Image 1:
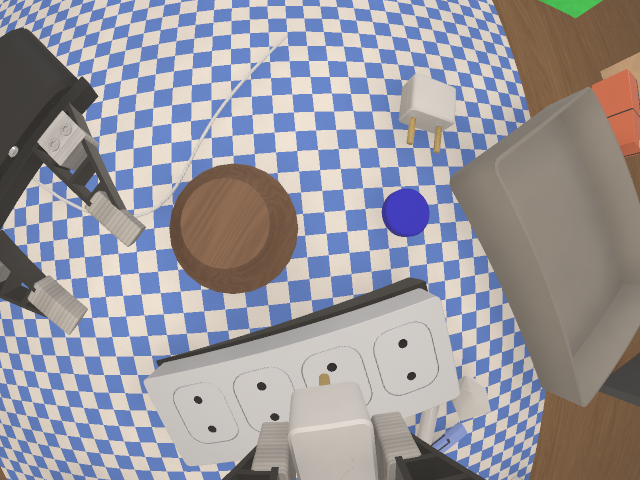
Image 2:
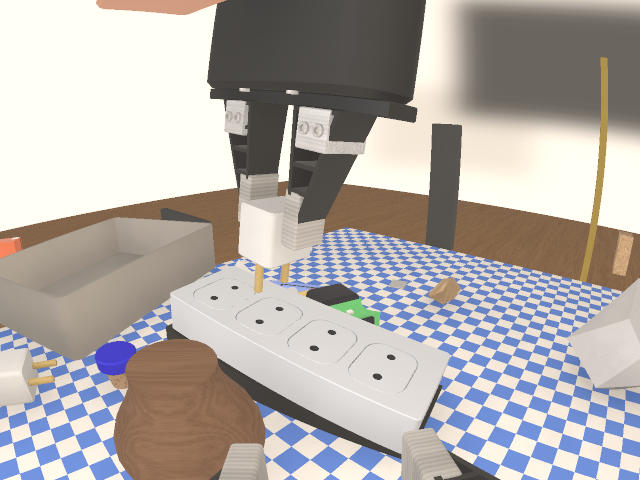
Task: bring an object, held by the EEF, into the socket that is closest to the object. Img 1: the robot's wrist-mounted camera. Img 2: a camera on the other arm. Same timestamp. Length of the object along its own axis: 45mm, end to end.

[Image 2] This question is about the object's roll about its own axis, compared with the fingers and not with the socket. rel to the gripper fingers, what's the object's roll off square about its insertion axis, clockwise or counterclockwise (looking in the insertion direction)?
counterclockwise

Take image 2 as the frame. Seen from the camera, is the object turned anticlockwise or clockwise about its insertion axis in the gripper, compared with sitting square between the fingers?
Anticlockwise

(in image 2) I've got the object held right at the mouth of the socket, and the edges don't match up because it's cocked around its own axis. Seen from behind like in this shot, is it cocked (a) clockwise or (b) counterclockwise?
a

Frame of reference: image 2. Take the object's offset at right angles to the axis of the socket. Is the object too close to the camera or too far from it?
Too close

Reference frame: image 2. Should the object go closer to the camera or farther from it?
Farther

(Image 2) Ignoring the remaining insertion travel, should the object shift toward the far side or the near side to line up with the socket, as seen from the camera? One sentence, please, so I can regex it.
It should shift toward the far side.
